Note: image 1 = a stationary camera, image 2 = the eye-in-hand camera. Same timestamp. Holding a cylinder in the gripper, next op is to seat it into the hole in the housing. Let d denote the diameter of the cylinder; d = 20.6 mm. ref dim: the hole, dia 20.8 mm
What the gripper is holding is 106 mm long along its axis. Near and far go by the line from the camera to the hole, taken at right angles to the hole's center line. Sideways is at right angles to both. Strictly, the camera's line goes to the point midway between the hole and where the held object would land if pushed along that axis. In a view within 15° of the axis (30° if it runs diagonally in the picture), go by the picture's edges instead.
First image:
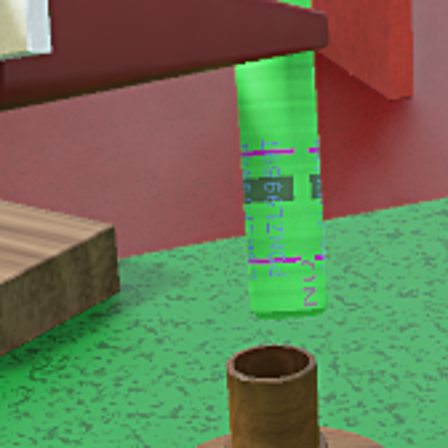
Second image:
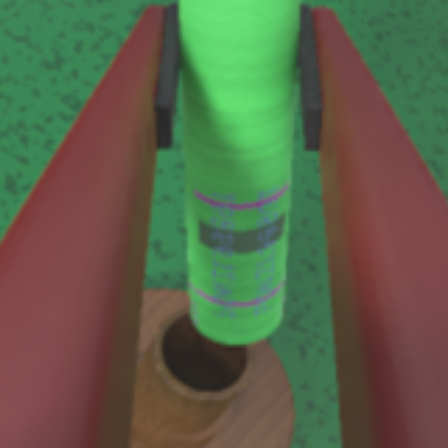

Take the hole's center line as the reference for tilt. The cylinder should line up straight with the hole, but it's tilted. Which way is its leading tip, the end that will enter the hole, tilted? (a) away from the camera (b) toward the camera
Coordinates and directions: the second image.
b

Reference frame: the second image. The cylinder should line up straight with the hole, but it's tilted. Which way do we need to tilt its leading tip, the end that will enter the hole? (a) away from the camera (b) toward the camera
a

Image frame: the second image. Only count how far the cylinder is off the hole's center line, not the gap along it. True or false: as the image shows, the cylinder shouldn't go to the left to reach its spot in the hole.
False

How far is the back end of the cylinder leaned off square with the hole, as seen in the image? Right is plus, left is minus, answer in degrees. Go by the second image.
-20°

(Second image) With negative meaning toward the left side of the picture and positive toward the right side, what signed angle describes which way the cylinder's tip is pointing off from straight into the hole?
+20°

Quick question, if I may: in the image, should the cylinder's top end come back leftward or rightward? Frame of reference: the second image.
It should come back 20° rightward.

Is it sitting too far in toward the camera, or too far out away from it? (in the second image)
Too far out away from it

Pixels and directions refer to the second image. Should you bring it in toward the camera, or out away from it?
In toward the camera
